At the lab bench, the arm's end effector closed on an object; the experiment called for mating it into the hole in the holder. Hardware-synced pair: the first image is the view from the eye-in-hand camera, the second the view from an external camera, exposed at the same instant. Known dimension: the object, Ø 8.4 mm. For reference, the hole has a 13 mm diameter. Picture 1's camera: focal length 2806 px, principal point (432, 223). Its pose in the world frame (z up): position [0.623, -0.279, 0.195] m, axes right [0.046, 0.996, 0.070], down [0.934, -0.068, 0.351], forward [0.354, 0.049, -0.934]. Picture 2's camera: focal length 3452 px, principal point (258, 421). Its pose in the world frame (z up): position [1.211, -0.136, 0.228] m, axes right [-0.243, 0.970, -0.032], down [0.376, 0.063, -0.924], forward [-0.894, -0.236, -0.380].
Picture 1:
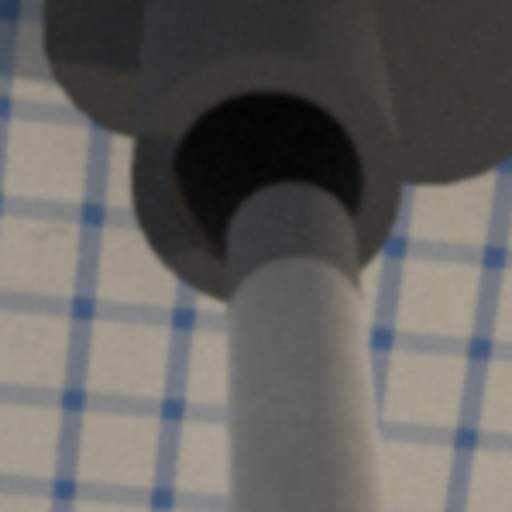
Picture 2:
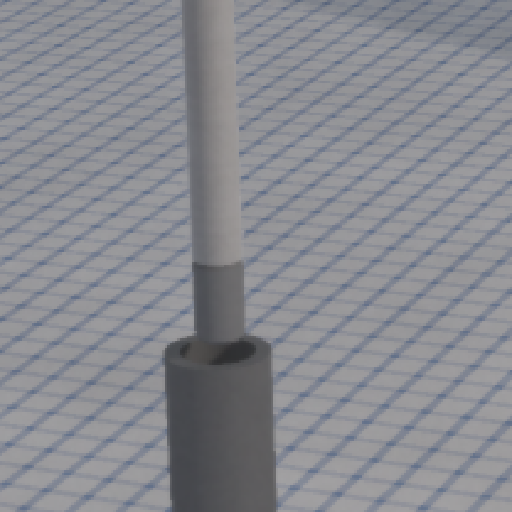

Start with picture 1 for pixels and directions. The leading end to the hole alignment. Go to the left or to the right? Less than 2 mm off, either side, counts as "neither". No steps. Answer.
neither
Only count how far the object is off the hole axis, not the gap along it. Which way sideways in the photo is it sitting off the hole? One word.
right
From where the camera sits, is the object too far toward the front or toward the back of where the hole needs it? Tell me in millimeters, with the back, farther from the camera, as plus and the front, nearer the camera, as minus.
+3 mm
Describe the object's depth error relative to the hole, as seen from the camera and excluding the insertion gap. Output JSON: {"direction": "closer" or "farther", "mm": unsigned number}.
{"direction": "farther", "mm": 3}
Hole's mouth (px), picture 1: (266, 182)
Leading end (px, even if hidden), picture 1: (290, 237)
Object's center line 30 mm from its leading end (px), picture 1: (302, 427)
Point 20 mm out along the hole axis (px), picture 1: (271, 294)
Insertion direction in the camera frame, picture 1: [-0.07, -0.35, 0.93]
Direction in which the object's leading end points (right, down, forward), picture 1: [-0.07, -0.35, 0.93]
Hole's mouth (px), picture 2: (217, 350)
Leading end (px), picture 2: (220, 338)
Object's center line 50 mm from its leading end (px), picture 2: (209, 51)
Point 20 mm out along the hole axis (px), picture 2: (213, 239)
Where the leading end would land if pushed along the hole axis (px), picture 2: (221, 357)
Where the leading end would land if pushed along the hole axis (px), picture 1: (289, 219)
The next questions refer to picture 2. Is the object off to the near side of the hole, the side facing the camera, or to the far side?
near
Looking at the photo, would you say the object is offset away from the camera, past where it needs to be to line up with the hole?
No
